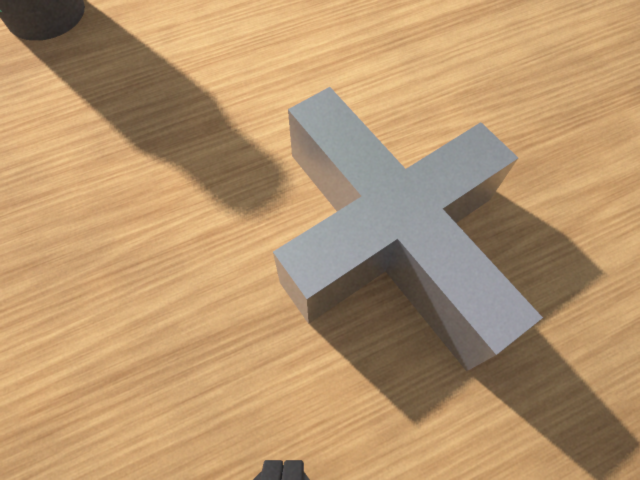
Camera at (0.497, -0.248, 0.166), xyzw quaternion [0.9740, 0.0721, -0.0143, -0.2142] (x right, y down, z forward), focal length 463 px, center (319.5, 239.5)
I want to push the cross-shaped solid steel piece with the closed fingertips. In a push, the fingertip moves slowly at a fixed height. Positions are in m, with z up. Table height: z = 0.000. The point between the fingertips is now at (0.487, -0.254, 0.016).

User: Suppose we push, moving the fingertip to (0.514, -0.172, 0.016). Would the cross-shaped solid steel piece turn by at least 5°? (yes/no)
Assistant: no

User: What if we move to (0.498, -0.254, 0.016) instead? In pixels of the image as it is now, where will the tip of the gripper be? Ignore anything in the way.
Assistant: (321, 478)

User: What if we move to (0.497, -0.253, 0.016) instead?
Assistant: (317, 473)
